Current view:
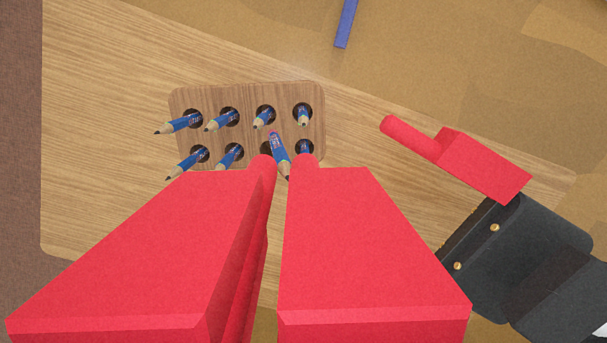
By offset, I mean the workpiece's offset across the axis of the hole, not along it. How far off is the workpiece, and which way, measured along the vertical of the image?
17 mm toward the top
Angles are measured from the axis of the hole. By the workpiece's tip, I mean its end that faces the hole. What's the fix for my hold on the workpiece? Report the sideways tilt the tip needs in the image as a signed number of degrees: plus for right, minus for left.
9°
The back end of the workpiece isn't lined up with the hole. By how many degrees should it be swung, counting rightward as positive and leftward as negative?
-9°
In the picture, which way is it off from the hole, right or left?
right
